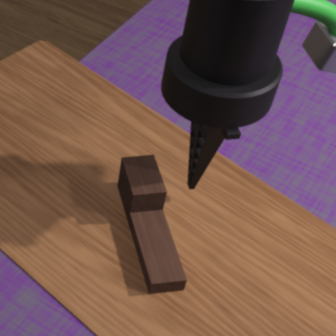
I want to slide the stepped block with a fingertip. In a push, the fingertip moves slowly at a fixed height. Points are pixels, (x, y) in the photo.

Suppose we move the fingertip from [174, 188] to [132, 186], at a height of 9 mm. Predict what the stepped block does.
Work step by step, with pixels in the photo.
In the photo, it goes mostly left.
The center of mass is at [146, 212].
The push's line passes above the center of mass.
Pushing left, above the center of mass, turns it counterclockwise.
Answer: It slides, and turns counterclockwise by about 20° (seen from above).
